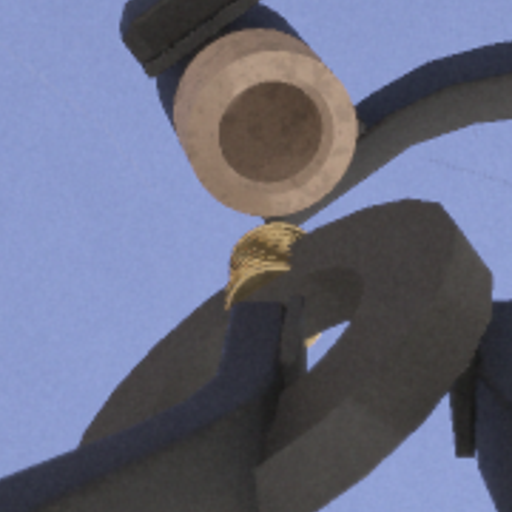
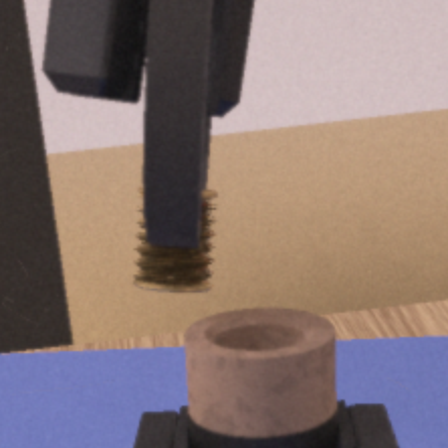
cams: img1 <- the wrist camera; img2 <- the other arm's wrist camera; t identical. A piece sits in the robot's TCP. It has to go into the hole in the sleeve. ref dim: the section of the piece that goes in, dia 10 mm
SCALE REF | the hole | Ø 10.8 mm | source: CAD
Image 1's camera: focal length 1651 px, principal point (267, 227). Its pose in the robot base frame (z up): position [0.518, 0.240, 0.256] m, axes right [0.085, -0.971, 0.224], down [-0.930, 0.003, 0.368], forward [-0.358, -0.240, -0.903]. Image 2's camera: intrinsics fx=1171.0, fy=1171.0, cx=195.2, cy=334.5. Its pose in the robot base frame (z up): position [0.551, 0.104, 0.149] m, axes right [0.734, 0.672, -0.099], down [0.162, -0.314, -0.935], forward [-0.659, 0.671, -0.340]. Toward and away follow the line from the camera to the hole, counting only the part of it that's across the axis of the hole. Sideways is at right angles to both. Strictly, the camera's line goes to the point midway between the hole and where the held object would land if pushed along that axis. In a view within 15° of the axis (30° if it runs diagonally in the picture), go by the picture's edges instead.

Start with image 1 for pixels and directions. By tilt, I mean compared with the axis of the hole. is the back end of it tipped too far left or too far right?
left
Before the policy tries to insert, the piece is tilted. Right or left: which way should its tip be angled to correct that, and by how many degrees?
Left, 10.9 degrees
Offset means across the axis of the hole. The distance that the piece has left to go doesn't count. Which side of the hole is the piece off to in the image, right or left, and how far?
Left, 6.3 mm
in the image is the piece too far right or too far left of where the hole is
too far left
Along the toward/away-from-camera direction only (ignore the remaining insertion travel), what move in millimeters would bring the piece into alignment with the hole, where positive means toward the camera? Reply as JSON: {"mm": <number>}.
{"mm": 11.1}
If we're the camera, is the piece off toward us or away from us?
away from us
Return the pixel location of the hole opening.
(272, 135)
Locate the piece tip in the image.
(277, 265)
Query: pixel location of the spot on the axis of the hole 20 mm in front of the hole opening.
(316, 200)
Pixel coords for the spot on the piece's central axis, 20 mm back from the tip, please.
(275, 350)
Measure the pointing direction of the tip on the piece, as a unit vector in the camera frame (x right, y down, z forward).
[0.02, -0.36, 0.93]
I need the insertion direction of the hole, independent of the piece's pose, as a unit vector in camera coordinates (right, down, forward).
[-0.19, -0.34, 0.92]
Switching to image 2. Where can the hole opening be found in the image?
(259, 331)
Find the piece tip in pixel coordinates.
(172, 287)
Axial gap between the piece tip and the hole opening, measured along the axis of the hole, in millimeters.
3.5 mm
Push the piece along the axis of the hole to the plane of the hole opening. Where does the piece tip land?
(174, 314)
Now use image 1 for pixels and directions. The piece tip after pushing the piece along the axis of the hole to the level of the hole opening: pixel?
(271, 253)
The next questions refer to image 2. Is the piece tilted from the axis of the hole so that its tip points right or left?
left
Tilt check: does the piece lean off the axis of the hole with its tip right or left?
left
